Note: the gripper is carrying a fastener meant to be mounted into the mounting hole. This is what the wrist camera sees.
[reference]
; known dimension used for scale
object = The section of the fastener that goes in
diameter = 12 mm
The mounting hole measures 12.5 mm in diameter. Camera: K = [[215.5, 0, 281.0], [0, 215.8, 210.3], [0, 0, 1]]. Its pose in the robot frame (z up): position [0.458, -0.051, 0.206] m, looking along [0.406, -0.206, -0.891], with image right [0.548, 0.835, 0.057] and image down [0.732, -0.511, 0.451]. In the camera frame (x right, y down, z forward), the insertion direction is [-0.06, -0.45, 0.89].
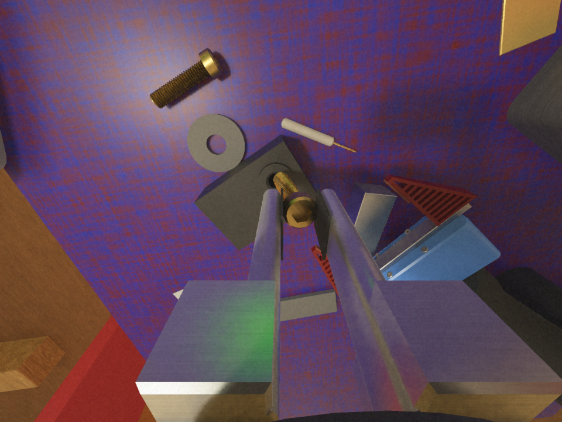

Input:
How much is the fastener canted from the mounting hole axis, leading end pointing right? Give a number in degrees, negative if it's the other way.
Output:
-8

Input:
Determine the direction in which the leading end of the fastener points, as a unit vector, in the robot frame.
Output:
[-0.07, -0.12, -0.99]

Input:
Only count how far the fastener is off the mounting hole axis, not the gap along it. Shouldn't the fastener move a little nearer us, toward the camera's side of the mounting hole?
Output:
No

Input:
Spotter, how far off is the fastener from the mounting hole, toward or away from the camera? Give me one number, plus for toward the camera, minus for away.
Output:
+4.5 mm

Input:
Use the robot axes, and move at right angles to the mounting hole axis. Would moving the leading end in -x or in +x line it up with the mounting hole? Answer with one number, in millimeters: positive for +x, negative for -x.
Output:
2.3

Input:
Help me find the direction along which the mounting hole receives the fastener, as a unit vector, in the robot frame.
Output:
[0.00, 0.00, -1.00]

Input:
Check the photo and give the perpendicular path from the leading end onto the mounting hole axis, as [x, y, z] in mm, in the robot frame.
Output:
[2.3, -5.5, 0.0]
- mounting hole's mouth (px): (276, 181)
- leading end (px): (280, 179)
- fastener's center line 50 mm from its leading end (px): (298, 207)
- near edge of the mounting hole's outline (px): (275, 174)
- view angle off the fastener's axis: 21 degrees
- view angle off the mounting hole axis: 19 degrees
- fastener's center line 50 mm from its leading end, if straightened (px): (285, 208)
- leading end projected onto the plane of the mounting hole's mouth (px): (280, 175)
